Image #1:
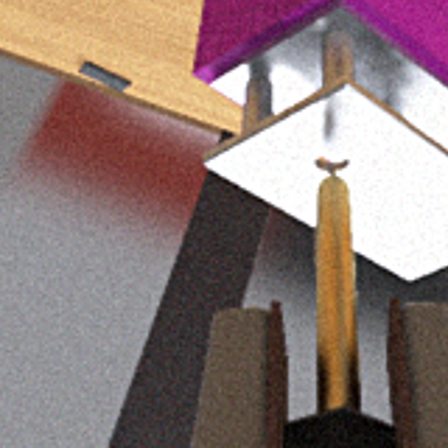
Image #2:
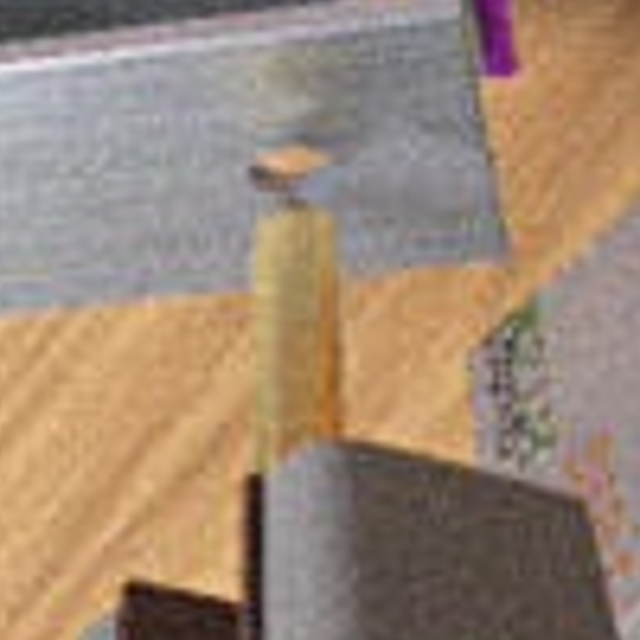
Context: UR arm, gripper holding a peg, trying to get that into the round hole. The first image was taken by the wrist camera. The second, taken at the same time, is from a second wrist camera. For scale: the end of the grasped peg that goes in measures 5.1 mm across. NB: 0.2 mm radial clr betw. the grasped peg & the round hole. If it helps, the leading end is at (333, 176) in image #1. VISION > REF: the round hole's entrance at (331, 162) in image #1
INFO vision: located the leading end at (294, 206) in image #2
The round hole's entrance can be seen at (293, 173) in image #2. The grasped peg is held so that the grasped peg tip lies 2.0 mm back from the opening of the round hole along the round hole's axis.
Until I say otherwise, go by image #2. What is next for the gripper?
It's lined up and straight, so slide it straight in.
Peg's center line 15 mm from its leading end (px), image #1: (336, 300)
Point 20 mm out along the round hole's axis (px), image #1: (338, 329)
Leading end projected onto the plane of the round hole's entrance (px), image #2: (293, 174)
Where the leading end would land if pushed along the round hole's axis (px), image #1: (332, 162)
